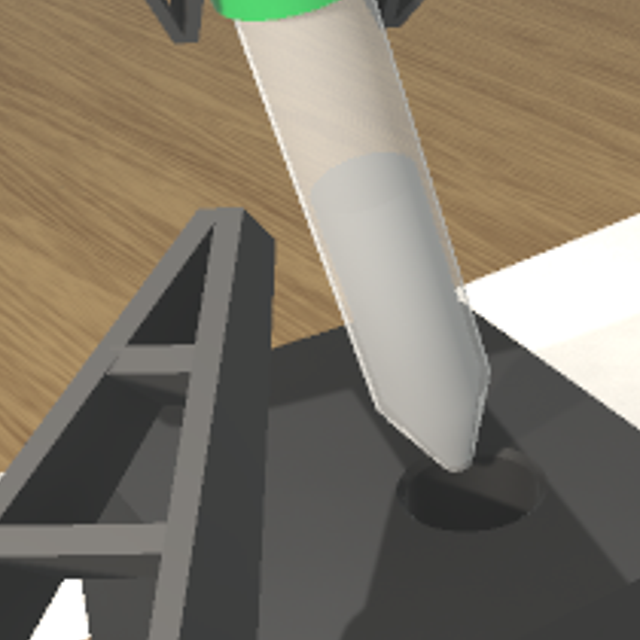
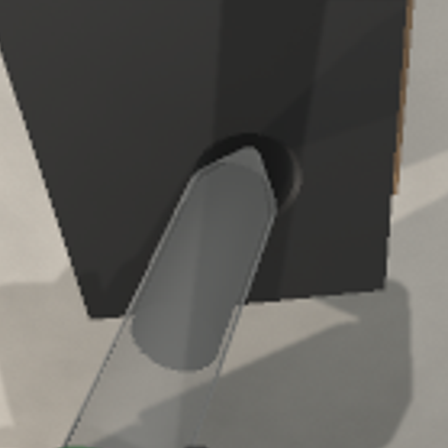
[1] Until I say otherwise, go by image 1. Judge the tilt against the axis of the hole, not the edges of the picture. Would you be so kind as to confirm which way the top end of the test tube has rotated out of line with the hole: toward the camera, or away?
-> Toward
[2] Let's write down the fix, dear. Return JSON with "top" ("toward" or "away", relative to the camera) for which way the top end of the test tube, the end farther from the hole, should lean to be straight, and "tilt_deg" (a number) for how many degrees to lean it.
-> {"top": "away", "tilt_deg": 7}
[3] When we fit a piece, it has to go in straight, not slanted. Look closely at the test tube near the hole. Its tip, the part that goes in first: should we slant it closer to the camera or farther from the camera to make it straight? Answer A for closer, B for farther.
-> A
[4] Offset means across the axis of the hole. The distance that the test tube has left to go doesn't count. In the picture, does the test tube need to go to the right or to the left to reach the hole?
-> It needs to go to the right.
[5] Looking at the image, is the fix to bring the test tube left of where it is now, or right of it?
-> The fix is to bring it right.
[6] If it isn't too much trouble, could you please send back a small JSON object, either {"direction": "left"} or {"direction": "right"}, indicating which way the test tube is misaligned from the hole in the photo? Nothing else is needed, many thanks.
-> {"direction": "left"}
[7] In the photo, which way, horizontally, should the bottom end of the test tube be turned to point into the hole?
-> Left
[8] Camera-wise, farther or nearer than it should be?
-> Farther
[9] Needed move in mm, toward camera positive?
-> 6 mm
